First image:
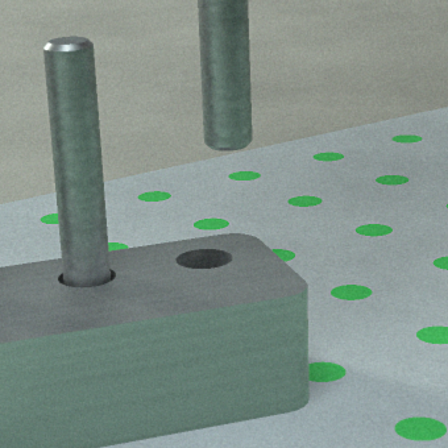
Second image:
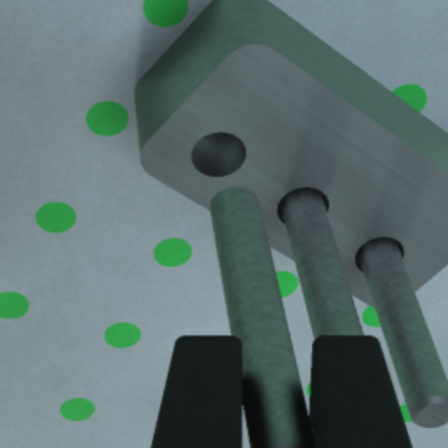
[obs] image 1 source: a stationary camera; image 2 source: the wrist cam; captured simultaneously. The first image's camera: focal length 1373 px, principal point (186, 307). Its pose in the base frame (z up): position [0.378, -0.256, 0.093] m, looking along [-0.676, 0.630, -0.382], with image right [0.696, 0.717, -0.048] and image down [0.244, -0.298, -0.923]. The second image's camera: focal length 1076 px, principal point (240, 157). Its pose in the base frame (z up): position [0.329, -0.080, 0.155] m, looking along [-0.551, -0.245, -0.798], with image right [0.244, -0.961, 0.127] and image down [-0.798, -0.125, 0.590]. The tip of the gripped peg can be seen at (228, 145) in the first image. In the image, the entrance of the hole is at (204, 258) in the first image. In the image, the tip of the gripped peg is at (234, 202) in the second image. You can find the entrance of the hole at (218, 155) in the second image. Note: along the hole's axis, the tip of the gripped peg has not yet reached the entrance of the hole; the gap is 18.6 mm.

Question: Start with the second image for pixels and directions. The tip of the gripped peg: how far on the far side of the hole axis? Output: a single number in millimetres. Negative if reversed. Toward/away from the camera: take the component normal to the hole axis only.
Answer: -5.1
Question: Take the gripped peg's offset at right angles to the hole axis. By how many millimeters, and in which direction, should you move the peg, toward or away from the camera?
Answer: 5.1 mm away from the camera
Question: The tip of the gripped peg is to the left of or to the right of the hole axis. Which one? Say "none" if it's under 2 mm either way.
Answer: none
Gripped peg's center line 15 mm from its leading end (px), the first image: (224, 43)
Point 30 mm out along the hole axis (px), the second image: (243, 284)
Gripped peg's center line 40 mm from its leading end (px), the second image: (278, 425)
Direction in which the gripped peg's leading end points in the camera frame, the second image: [-0.13, -0.59, 0.80]
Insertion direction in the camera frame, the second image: [-0.13, -0.59, 0.80]
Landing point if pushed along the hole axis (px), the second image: (219, 128)
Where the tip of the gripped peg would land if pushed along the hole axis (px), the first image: (232, 264)
